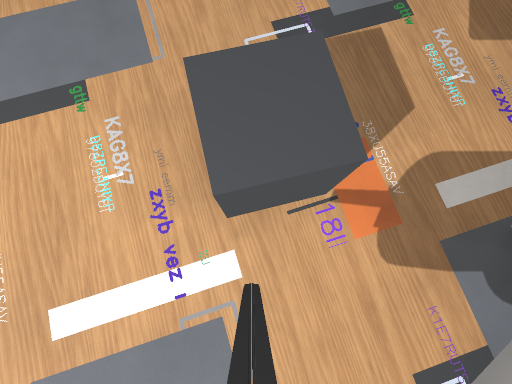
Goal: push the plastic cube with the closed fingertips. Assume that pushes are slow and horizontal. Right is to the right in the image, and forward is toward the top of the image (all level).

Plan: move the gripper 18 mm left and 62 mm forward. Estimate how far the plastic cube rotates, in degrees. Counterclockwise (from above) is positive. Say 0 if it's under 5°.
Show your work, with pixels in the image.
The push goes from (251, 288) to (209, 135).
In the image, it goes mostly up.
The center of mass is at (267, 138). Projected to the push's height, it's at (270, 116).
The push's line passes left of the center of mass.
Pushing up, left of the center of mass, turns it clockwise.
Answer: -29

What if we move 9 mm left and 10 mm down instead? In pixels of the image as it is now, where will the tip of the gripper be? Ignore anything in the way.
(229, 285)

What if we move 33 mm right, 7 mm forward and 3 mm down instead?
(335, 267)
